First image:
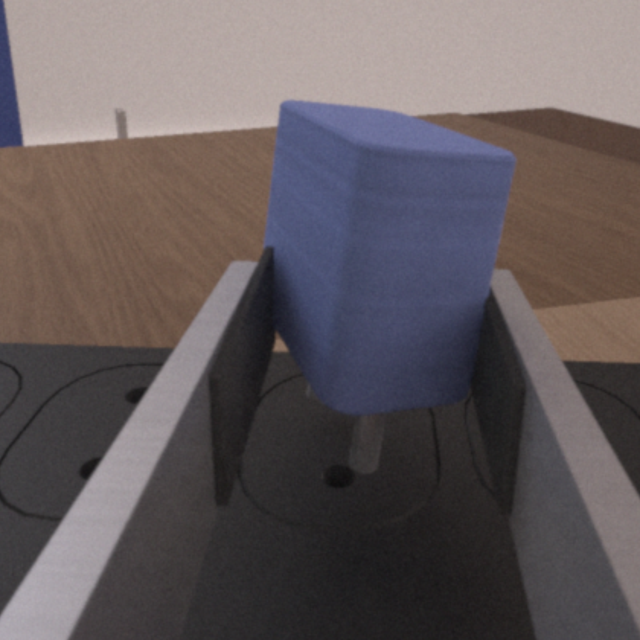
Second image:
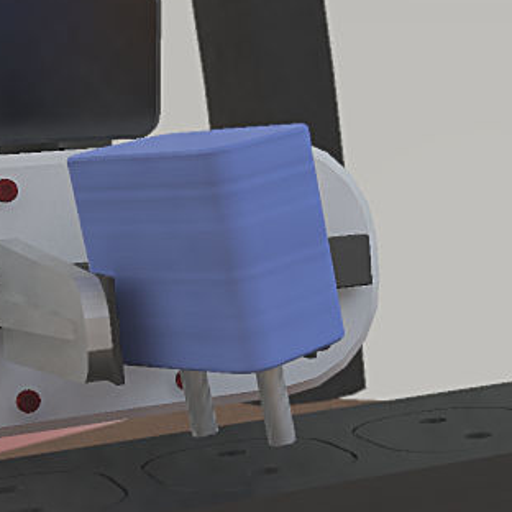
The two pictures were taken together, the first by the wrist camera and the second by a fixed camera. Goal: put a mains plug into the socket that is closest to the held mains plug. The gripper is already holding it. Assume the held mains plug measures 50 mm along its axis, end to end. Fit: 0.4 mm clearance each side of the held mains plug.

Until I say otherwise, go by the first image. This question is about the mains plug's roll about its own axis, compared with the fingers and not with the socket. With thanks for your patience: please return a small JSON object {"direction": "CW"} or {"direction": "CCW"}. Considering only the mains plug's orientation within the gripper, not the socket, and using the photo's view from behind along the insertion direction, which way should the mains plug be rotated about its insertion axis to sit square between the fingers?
{"direction": "CW"}
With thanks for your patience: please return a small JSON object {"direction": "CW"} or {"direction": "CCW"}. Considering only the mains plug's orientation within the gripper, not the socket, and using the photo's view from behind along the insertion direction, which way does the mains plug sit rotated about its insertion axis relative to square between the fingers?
{"direction": "CCW"}
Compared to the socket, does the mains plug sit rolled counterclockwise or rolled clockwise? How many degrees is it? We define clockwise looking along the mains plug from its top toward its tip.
Counterclockwise, 25°
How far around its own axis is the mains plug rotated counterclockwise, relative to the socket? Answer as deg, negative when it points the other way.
25
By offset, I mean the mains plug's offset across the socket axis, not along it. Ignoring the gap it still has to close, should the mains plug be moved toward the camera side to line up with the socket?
No
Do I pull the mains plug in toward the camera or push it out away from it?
Push it out away from the camera, 2.7 mm.
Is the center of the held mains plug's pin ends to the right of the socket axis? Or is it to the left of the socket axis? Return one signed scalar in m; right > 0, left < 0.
-0.0005
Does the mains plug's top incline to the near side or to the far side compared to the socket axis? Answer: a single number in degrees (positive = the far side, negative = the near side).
4
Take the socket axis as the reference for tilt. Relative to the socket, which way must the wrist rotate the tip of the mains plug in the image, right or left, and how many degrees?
Right, 7 degrees
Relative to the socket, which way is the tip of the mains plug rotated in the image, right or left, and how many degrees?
Left, 7 degrees
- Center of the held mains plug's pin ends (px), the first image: x=339, y=429
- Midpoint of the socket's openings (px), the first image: x=341, y=436
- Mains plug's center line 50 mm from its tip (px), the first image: x=386, y=126
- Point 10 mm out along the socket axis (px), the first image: x=342, y=384
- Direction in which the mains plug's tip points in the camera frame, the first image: [-0.15, 0.96, 0.24]
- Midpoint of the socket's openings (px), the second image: x=248, y=462
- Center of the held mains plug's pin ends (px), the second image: x=243, y=439
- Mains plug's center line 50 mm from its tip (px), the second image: x=185, y=142
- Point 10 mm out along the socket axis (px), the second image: x=242, y=402
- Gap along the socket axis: 0.0033 m
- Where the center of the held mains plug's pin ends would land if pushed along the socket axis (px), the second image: x=245, y=459
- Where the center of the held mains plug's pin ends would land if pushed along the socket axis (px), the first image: x=338, y=446
